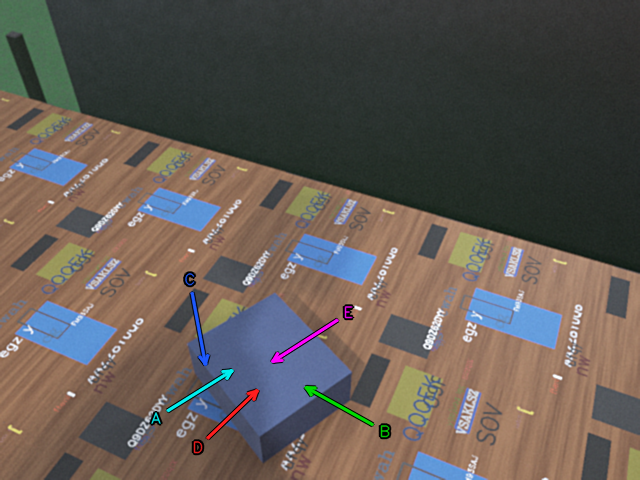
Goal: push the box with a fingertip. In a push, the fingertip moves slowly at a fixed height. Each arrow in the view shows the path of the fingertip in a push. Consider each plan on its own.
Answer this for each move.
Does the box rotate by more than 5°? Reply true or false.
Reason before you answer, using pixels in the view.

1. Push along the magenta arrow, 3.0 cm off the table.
Center of mass: (269, 372)
Path: (336, 320) to (273, 361)
The line of the push goes through the center of mass.
That leaves almost no lever to turn it.
Answer: false

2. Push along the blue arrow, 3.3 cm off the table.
Center of mass: (269, 372)
Path: (192, 293) to (205, 363)
Looking along the push, its line passes 4.4 cm right of the center of mass.
Pushing on the right turns it counterclockwise.
Answer: true
